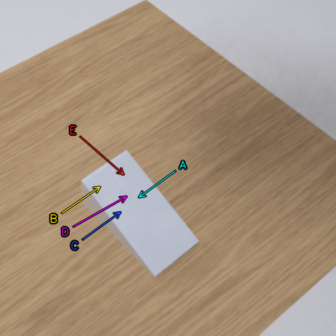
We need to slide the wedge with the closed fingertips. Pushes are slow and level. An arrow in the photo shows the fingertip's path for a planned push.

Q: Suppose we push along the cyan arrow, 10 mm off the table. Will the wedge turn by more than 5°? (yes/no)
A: no
